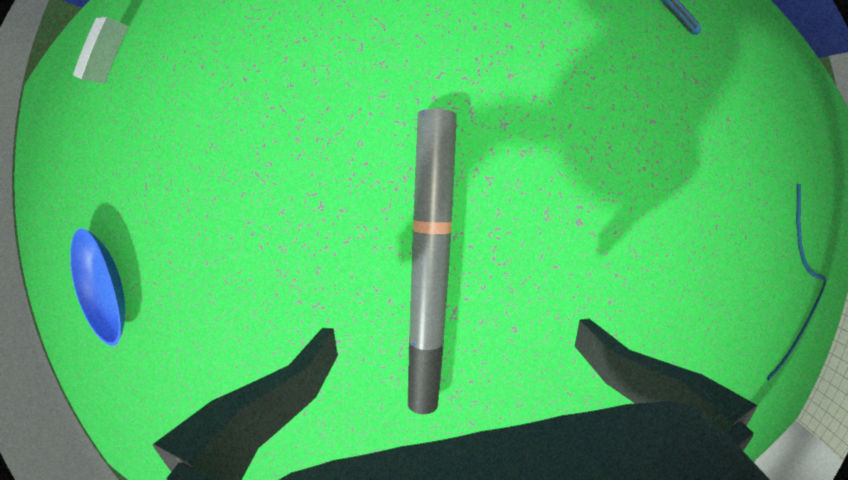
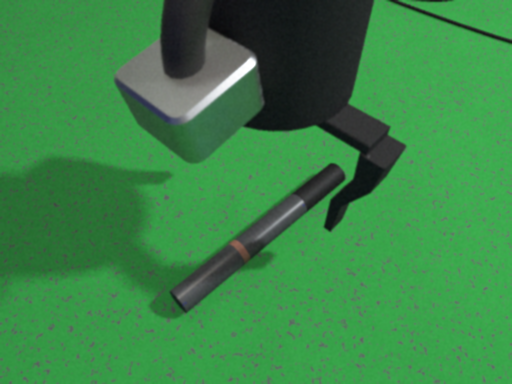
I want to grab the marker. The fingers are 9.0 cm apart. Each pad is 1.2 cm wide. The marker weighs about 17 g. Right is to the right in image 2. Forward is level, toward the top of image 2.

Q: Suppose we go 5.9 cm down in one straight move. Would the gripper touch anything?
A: Yes.
